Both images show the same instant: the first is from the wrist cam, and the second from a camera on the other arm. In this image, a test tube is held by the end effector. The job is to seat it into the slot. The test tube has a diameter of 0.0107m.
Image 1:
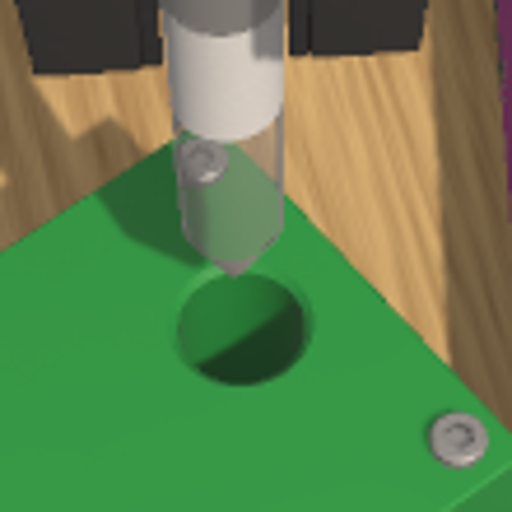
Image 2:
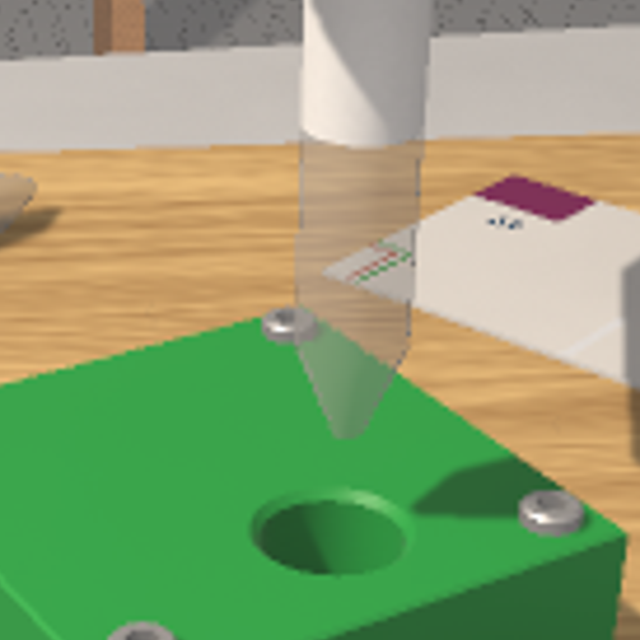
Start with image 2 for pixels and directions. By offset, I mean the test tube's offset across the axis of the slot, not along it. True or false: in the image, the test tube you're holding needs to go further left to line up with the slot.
True
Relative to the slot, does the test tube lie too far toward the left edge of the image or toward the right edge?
It lies too far toward the right edge.
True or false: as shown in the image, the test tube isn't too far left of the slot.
True
